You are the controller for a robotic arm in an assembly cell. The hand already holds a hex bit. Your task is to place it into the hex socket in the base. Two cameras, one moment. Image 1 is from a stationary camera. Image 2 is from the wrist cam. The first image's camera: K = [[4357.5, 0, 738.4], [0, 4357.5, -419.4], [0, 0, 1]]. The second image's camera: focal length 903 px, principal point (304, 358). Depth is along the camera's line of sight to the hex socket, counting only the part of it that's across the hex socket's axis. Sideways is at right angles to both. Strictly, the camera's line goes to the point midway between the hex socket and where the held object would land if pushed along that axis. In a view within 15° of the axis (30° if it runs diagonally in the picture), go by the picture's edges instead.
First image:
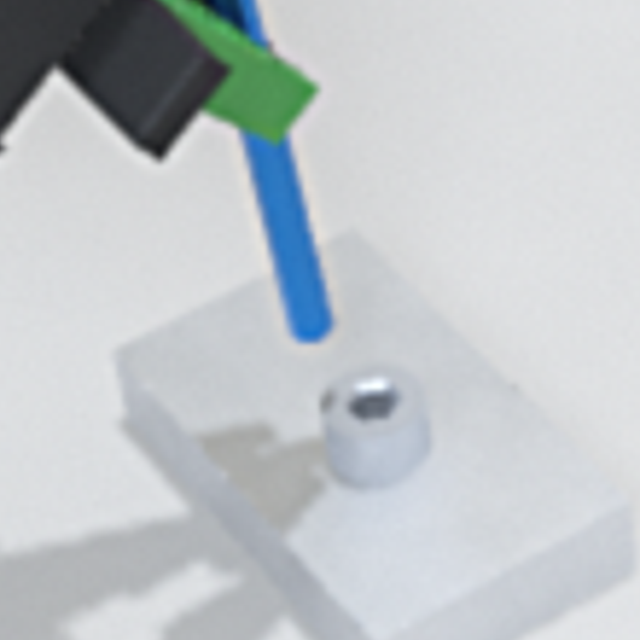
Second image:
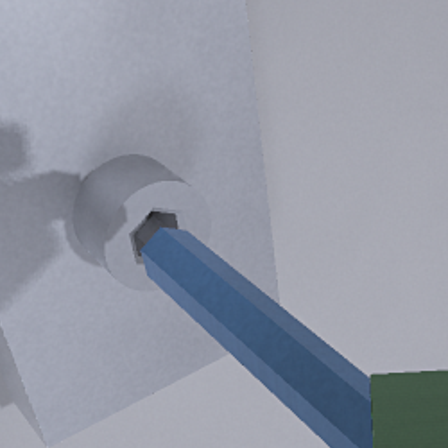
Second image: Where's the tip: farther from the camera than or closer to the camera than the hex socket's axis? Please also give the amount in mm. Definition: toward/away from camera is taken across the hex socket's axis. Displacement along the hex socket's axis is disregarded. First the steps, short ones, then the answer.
The second image: tip at (165, 251), hex socket at (159, 237)
The first image: tip at (312, 331), hex socket at (372, 401)
Let g be the gap along the axis, d the offset away from the second image's camera, and s the offset downward in the second image
s ≈ 0.8 mm
In the second image it looks 1.4 mm out along the axis: 0.63 g + 0.78 d = 1.4
In the first image it looks 10.9 mm out along the axis: 0.73 g - 0.37 d - 0.57 s = 10.9
Solving: g = 11.7 mm, d = -7.6 mm
Answer: Closer, 7.6 mm
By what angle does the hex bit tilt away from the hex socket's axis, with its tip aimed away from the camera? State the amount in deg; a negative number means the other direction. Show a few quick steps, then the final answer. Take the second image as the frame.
If it were straight, the hex bit would be seen about 40° from end-on
It's seen about 36° from end-on
Its rear end leans 40 - 36 = 4° closer to the camera, so its tip points farther from the camera
Answer: 4
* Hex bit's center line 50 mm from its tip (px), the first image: (243, 50)
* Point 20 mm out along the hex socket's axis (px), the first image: (356, 295)
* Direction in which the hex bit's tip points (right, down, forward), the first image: [0.13, 0.85, 0.52]
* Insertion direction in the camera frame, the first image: [0.07, 0.84, 0.54]
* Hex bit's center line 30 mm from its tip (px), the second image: (321, 387)
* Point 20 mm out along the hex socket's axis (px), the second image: (249, 313)
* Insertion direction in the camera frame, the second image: [-0.59, -0.50, 0.63]
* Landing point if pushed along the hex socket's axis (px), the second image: (116, 209)
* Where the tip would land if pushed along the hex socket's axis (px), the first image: (322, 392)
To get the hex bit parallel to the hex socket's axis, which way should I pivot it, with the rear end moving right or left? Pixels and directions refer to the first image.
Right
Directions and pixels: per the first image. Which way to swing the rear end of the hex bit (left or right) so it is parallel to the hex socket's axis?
Right
